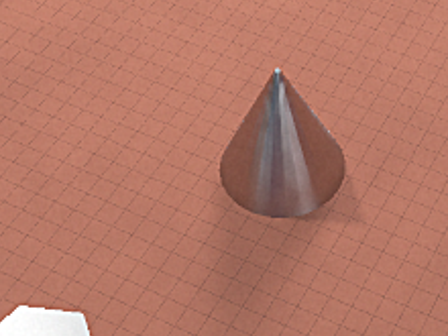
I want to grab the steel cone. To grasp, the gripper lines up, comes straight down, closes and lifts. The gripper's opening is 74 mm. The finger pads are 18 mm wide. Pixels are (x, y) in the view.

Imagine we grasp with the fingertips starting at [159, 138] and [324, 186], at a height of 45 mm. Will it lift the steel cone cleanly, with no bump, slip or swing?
No
